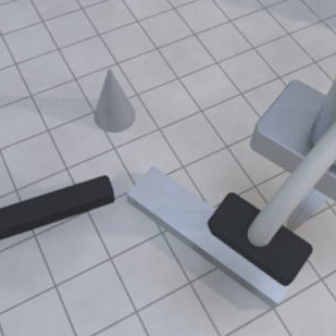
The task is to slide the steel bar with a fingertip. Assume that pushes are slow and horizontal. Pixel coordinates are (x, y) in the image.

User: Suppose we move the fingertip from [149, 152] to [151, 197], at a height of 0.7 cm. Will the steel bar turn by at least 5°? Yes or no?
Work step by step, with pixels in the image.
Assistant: In the image, it goes mostly down.
The center of mass is at [209, 232].
The push's line passes left of the center of mass.
Pushing down, left of the center of mass, turns it counterclockwise.
Answer: Yes
